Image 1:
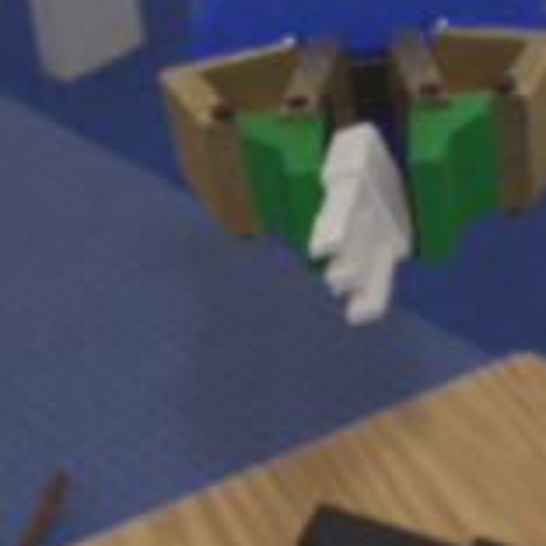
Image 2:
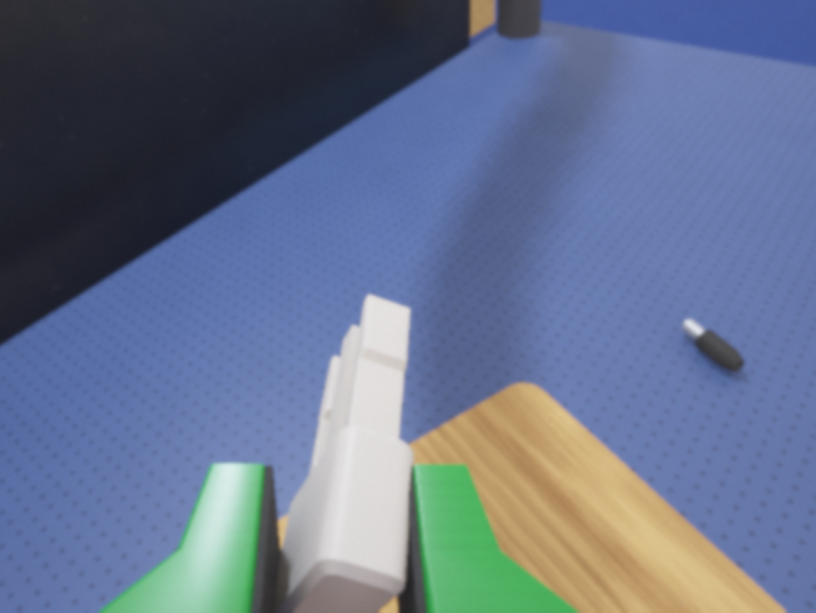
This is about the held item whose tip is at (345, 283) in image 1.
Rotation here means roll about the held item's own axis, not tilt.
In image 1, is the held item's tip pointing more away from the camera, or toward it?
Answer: Toward
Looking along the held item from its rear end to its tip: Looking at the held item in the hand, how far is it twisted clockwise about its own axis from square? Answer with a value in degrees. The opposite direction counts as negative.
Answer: 18.9
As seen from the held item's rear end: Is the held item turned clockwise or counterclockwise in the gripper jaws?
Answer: Clockwise
